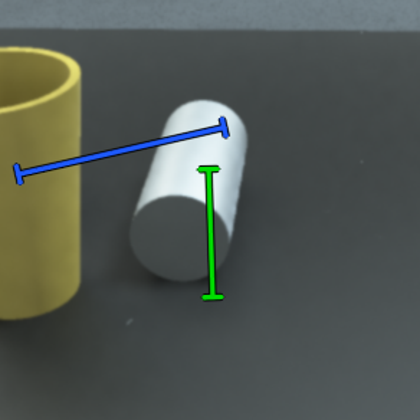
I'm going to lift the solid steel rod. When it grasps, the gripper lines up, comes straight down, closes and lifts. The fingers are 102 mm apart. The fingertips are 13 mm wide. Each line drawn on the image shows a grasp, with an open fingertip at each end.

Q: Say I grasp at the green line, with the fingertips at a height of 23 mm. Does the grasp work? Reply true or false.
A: false
